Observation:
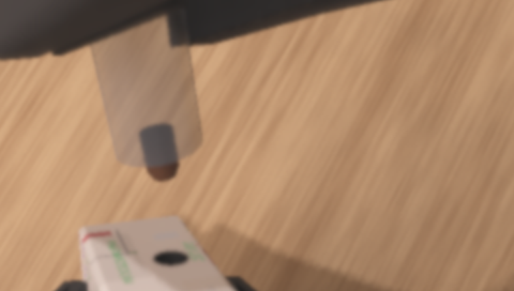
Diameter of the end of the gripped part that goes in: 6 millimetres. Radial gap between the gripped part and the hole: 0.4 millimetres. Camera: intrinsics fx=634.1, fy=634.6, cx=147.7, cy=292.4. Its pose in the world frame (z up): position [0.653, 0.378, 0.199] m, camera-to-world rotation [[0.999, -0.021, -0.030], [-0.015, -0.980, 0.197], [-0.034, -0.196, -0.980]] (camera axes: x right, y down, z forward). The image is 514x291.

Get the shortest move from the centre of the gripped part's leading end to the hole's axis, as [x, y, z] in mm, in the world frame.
[0.9, -0.9, 1.1]
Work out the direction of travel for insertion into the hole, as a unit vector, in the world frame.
[0.00, -0.77, -0.64]
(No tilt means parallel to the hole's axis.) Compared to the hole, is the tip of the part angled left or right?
Right.
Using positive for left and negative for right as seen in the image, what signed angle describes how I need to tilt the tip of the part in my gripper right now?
8.7°
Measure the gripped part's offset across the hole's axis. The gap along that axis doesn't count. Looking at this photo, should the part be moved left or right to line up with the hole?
It should be moved right.
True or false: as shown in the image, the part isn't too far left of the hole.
False
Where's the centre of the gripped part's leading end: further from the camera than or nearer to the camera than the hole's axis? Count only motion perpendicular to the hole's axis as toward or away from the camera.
further
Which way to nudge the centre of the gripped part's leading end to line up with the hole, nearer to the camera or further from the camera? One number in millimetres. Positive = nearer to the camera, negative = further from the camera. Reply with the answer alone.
1
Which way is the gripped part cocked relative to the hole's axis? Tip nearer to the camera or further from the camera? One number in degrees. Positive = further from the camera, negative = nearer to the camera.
7.7
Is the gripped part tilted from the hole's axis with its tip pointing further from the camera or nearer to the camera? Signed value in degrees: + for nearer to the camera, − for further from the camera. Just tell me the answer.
-7.7
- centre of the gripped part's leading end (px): (164, 176)
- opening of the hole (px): (171, 258)
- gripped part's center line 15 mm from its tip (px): (148, 93)
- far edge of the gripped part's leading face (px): (164, 170)
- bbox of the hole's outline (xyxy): [152, 250, 189, 266]
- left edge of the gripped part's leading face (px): (152, 178)
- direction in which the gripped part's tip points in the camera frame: [0.19, 0.80, 0.58]
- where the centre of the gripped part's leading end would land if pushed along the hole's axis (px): (166, 255)
